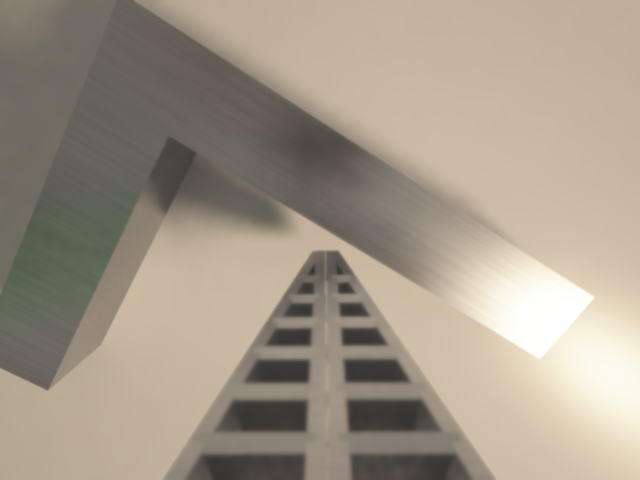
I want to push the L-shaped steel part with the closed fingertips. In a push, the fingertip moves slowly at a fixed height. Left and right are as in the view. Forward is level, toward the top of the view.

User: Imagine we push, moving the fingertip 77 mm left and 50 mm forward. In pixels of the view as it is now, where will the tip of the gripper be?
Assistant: (46, 88)

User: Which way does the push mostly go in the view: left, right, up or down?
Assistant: left

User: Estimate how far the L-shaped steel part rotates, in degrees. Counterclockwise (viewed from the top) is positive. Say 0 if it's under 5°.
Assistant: 0
